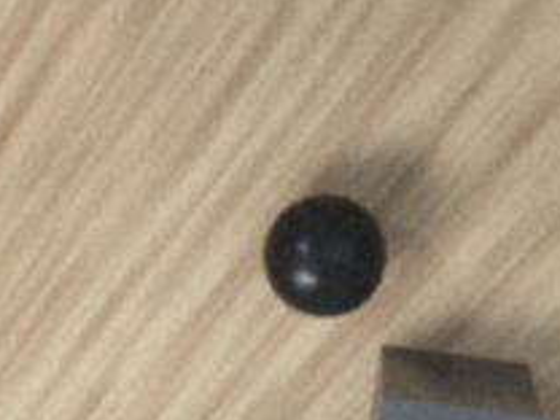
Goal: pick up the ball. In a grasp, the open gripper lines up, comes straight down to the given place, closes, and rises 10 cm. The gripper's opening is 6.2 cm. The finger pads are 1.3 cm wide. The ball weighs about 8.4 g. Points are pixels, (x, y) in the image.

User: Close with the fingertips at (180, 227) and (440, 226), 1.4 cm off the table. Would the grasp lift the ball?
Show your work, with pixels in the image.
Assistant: Way in: clear.
The fingers overlap it by 1.6 cm from their tips.
Width at the pads: 3.0 cm
Once gripped, the pads press on it head-on.
Weight: about 8.4 g
Center of mass: (325, 256), 0.7 cm horizontally from the middle of where it's gripped
The pads can hold that.
Answer: Yes
